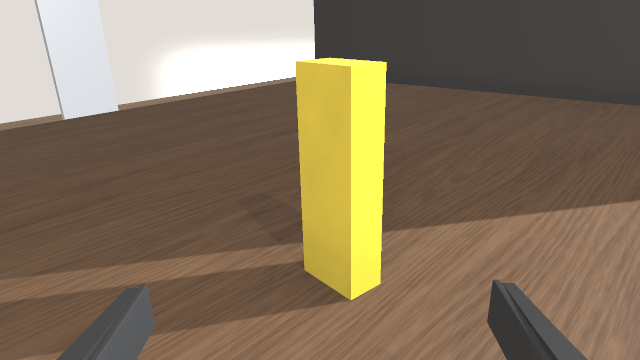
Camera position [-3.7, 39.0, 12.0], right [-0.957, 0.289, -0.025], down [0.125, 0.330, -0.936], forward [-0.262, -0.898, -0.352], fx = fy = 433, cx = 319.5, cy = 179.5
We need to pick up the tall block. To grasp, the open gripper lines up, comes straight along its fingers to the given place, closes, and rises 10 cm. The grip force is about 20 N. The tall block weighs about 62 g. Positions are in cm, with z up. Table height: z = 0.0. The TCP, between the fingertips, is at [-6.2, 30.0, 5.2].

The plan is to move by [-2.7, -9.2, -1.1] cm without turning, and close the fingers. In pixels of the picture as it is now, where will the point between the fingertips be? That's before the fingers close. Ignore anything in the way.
[318, 197]

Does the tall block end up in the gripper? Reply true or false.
true

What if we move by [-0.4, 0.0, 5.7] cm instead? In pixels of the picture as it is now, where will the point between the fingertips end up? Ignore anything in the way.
[330, 74]

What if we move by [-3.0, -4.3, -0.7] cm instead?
[364, 234]
